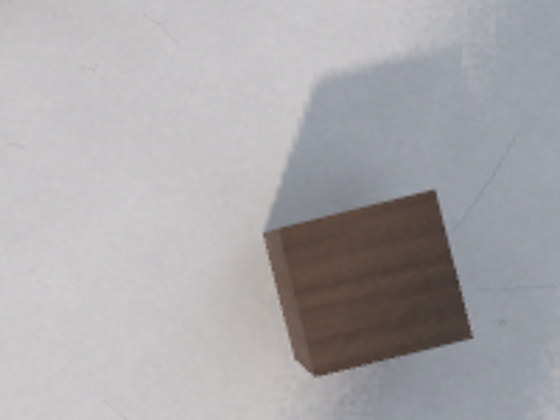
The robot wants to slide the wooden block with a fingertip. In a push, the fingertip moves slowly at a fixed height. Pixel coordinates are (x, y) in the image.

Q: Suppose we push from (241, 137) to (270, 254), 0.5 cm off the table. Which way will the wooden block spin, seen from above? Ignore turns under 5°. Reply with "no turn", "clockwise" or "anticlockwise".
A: anticlockwise
